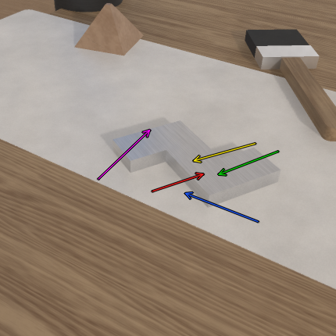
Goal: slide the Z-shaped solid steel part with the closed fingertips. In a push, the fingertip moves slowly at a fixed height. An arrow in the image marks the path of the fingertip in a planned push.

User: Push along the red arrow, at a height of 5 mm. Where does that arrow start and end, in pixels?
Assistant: From (152, 191) to (202, 174)

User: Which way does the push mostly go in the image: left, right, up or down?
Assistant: right

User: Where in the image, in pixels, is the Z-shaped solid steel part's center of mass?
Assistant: (192, 160)

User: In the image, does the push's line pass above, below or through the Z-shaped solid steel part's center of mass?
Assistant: Below it

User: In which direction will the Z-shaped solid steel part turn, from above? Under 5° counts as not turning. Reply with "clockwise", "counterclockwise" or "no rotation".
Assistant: counterclockwise
